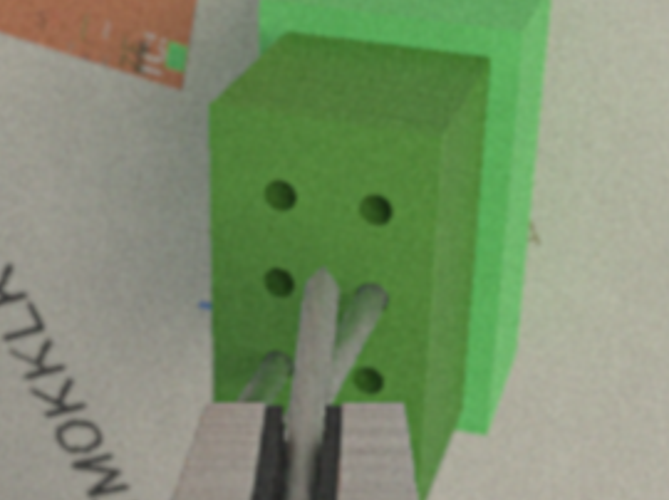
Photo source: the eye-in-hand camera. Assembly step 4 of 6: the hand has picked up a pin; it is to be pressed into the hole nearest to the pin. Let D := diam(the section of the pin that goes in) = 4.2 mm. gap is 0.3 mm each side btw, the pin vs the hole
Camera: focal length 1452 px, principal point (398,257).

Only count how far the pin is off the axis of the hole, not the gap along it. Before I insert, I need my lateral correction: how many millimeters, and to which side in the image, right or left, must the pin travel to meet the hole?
2.9 mm, right
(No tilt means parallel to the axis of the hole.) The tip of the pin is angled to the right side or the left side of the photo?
It is angled to the left side.
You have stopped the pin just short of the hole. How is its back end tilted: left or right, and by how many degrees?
Right, 14°
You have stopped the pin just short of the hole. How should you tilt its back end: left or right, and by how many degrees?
Left, 14°
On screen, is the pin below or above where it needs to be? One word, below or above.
below
